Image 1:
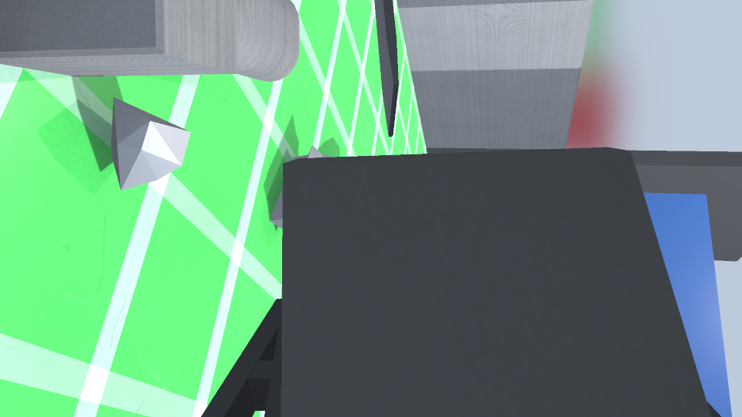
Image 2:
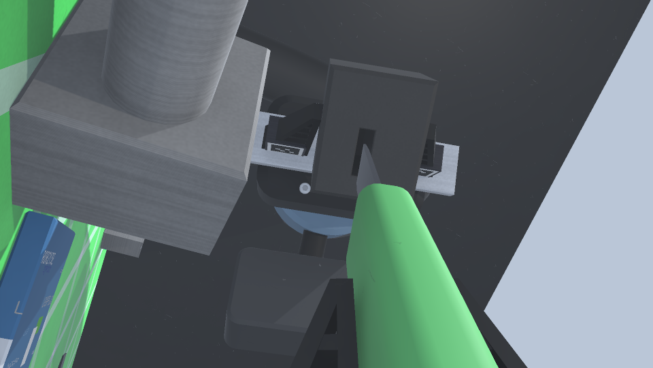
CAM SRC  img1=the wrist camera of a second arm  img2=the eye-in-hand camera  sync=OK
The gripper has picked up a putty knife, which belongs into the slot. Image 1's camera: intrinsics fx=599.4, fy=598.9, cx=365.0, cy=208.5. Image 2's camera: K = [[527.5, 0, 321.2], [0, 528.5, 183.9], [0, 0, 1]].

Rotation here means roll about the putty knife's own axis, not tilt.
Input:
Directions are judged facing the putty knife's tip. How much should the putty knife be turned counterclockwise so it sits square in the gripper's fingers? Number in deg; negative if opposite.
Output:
-9

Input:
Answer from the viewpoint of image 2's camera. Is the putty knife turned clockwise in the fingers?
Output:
yes
